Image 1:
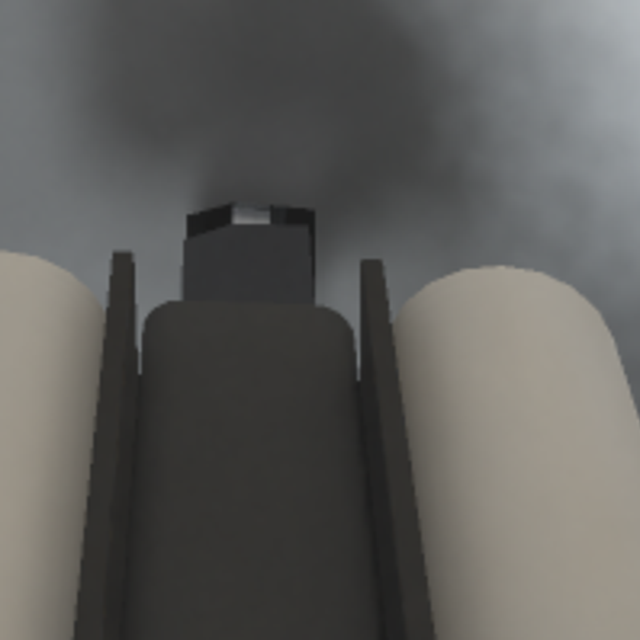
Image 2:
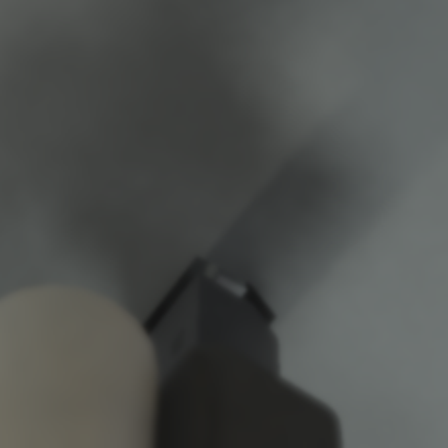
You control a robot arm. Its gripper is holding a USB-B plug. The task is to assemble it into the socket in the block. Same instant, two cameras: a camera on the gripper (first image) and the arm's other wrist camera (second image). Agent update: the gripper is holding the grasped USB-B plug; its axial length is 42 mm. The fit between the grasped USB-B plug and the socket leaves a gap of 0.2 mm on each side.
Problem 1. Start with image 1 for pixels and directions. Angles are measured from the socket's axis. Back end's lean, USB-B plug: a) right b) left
a
